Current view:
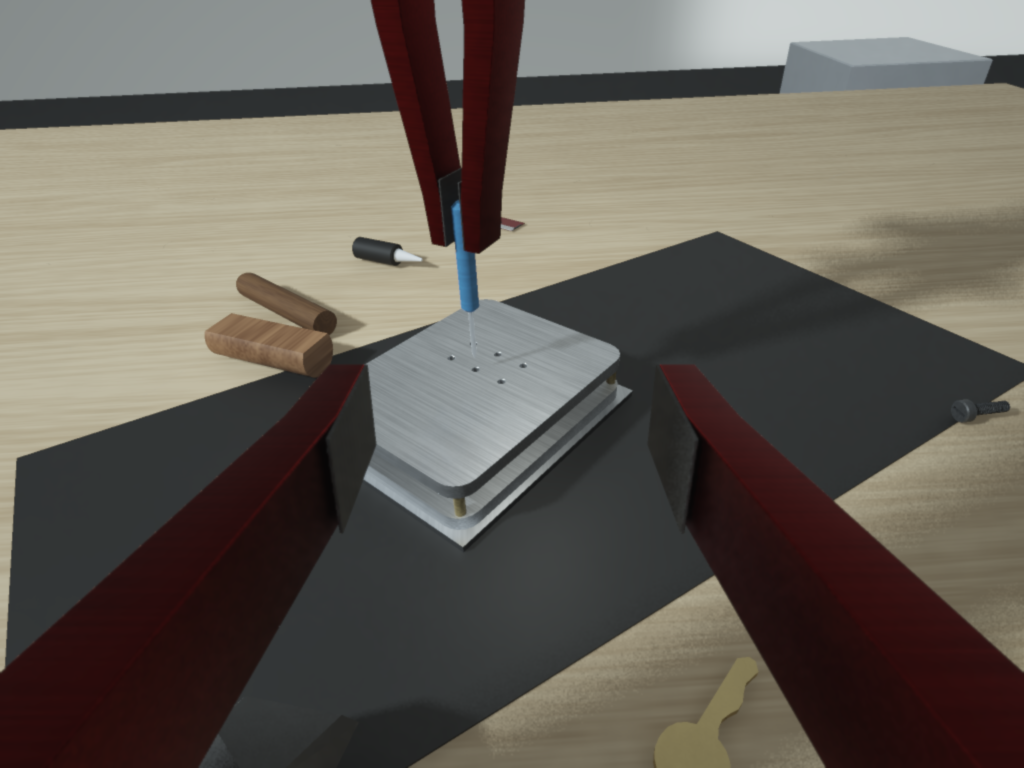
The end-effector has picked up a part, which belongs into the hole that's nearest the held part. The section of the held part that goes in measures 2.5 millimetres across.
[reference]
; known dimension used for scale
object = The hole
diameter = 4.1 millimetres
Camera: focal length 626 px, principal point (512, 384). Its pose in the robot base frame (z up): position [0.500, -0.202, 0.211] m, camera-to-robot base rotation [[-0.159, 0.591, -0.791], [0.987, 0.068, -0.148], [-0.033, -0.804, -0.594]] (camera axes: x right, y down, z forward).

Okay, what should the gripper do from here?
It's lined up and straight, so guide it straight in.
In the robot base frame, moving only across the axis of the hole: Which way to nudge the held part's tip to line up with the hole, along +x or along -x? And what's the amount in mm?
0 mm
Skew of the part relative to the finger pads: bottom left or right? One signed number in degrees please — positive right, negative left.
0
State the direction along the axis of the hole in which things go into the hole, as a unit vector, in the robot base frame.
[0.00, 0.00, -1.00]
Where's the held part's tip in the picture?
(474, 357)
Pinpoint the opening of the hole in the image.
(475, 369)
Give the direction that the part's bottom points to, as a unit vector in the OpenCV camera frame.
[0.04, 0.81, 0.59]
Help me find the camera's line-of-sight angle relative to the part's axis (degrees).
56
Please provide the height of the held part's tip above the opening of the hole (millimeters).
7
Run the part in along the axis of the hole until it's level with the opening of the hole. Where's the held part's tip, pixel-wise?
(475, 369)
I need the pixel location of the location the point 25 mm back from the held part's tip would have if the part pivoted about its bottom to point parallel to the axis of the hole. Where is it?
(471, 314)
